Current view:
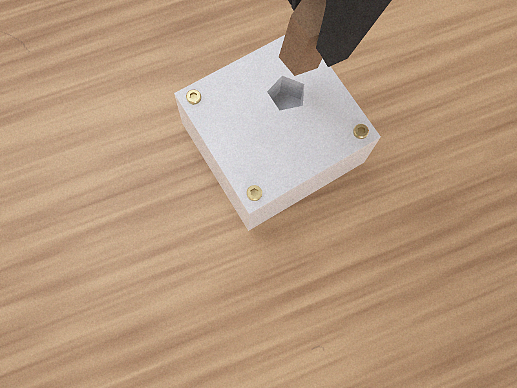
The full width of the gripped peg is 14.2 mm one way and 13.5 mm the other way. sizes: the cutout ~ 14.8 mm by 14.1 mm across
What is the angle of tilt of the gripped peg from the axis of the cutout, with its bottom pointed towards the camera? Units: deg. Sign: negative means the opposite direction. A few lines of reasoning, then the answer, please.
If it were straight, the gripped peg would be seen about 31° from end-on
It's seen about 26° from end-on
Its back end leans 31 - 26 = 5° towards the camera, so its bottom points away from the camera
Final answer: -5

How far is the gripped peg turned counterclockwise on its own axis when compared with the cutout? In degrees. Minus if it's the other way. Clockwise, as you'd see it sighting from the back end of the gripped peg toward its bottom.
+8

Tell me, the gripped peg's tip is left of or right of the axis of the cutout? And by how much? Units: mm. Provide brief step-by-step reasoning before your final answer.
Bottom at (299, 56), cutout at (287, 93)
Gap along the axis ≈ 19.1 mm
Pushed straight in, it lands at (294, 82)
Its miss has a component of 5.3 px right
Scale that way ≈ 2.61 px/mm
Offset = 5.3 / 2.61 = 2.0 mm
Final answer: Right, 2.0 mm

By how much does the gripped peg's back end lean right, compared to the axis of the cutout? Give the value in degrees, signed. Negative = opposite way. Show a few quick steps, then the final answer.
Bottom at (299, 56)
20 mm back along its center line: (310, 29)
If it were straight, that would be at (306, 23)
The difference has a component of 5.2 px right
At about 3.18 px/mm, that's 5.2 / 3.18 = 1.6 mm
Its back end leans asin(1.6 / 20) = 5° that way, so its bottom points left
Final answer: +5

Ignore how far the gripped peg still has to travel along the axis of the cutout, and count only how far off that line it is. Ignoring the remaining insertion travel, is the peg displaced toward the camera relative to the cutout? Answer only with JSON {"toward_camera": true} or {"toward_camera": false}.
{"toward_camera": false}

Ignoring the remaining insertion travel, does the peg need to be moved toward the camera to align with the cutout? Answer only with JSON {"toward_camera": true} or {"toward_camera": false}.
{"toward_camera": true}

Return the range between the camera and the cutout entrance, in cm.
20.8 cm

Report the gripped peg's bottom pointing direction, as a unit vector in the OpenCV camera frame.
[-0.09, 0.17, 0.98]

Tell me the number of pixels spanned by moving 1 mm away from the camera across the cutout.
2.4
